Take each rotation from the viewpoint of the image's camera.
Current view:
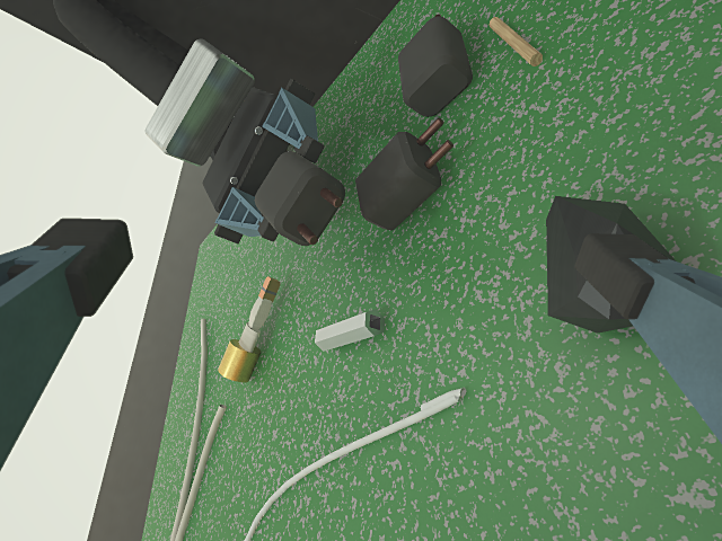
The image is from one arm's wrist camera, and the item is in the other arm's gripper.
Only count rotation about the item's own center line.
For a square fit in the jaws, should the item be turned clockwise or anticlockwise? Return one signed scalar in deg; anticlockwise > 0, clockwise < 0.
+5
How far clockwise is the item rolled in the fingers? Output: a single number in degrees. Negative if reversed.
+5
